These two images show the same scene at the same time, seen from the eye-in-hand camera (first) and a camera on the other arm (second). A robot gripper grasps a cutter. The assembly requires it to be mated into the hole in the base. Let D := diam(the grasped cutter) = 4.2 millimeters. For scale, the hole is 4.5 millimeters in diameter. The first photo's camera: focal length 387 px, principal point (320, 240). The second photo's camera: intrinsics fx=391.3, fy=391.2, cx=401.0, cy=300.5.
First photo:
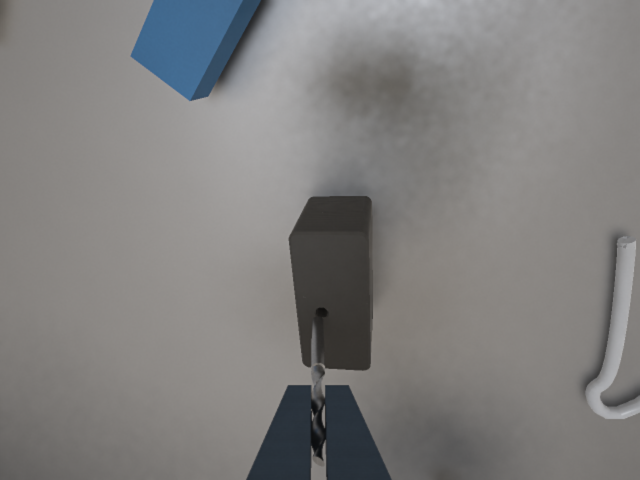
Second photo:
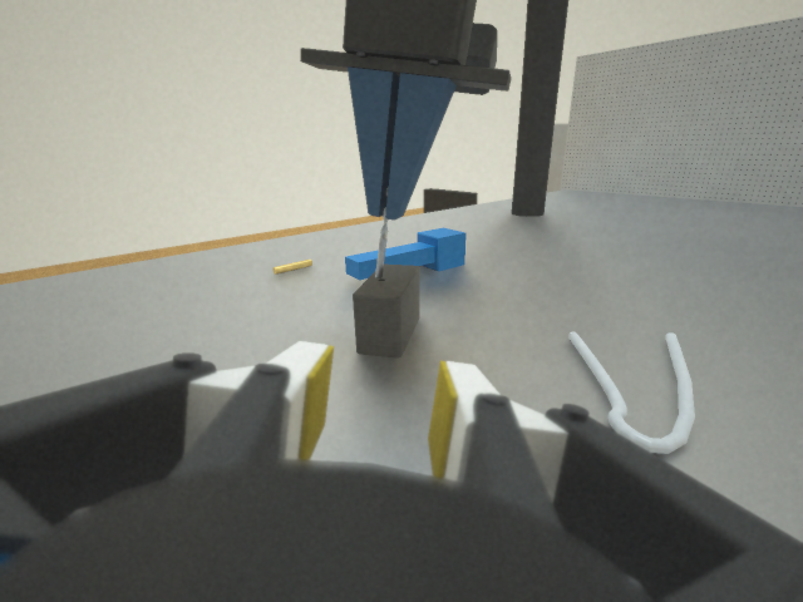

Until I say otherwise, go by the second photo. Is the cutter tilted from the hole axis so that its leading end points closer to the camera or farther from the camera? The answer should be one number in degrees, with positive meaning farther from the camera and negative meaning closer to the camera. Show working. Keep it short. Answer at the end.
If it were straight, the cutter would be seen about 72° from end-on
It's seen about 70° from end-on
Its back end leans 72 - 70 = 2° closer to the camera, so its leading end points farther from the camera
Answer: 2
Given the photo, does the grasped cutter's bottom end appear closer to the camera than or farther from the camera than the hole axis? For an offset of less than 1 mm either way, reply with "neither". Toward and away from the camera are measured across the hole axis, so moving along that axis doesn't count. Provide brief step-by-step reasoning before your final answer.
The second photo: leading end at (378, 277), hole at (381, 279)
The first photo: leading end at (317, 320), hole at (321, 313)
Let g be the gap along the axis, d the offset away from the second photo's camera, and s the offset to the right in the second photo
s ≈ -1.8 mm
In the second photo it looks 1.2 mm out along the axis: 0.95 g + 0.32 d = 1.2
In the first photo it looks 2.8 mm out along the axis: 0.61 g - 0.68 d - 0.42 s = 2.8
Solving: g = 1.7 mm, d = -1.4 mm
Answer: Closer
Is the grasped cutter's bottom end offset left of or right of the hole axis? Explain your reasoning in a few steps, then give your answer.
Leading end at (378, 277), hole at (381, 279)
Gap along the axis ≈ 1.8 mm
Pushed straight in, it lands at (378, 280)
Its miss has a component of 3.0 px left
Scale that way ≈ 1.7 px/mm
Offset = 3.0 / 1.7 = 1.8 mm
Answer: Left
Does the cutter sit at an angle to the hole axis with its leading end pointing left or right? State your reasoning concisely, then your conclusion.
Leading end at (378, 277)
30 mm back along its center line: (384, 227)
If it were straight, that would be at (376, 226)
The difference has a component of 8.4 px right
At about 1.8 px/mm, that's 8.4 / 1.8 = 4.7 mm
Its back end leans asin(4.7 / 30) = 9° that way, so its leading end points left
Answer: Left
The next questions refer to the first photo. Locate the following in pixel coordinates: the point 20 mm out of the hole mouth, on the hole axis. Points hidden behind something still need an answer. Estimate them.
(312, 351)
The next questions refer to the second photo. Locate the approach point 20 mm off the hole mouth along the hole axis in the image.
(380, 246)
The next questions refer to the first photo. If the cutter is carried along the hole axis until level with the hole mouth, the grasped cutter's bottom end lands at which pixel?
(318, 317)
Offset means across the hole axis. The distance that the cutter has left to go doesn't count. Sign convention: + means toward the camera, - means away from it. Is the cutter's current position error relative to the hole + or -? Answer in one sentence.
The error is -.
